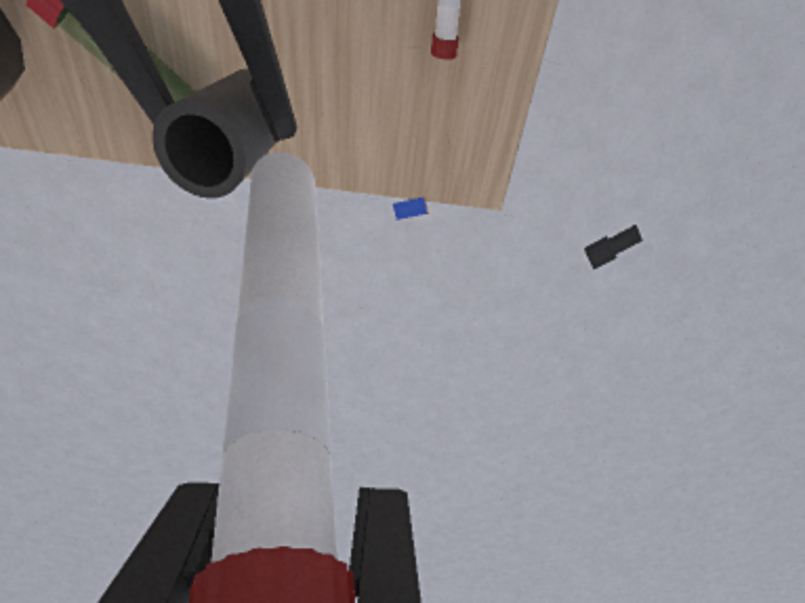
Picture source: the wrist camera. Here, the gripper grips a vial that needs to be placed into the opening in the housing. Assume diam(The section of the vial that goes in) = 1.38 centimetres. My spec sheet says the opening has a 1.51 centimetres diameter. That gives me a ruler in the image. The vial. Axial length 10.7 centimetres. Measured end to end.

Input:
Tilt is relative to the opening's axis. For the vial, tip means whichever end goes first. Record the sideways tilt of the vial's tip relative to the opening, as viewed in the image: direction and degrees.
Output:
Left, 9°
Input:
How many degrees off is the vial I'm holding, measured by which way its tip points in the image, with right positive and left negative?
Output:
-9°
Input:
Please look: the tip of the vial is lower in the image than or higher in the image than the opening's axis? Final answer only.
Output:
lower
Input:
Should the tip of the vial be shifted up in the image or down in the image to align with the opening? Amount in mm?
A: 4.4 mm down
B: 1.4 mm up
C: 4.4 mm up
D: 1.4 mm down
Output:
C
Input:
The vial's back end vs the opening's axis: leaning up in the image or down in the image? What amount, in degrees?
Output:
10° down
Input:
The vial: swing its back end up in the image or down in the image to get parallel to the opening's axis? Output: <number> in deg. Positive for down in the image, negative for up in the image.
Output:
-10
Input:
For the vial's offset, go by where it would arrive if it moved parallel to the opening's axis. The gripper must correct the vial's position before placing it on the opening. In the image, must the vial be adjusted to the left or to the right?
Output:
To the left
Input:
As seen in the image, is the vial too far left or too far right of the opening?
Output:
Too far right
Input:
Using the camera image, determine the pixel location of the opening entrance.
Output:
(199,152)
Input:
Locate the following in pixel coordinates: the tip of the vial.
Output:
(283,182)
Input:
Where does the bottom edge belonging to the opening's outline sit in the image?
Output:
(208,186)
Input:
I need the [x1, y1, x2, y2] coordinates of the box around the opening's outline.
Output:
[164, 114, 233, 186]
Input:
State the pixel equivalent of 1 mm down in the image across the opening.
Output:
4.9
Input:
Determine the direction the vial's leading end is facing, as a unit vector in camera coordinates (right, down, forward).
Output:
[-0.17, -0.75, 0.64]
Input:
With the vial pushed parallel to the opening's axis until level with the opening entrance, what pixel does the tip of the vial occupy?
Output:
(290,171)
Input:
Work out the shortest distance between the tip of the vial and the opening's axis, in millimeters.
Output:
20.5
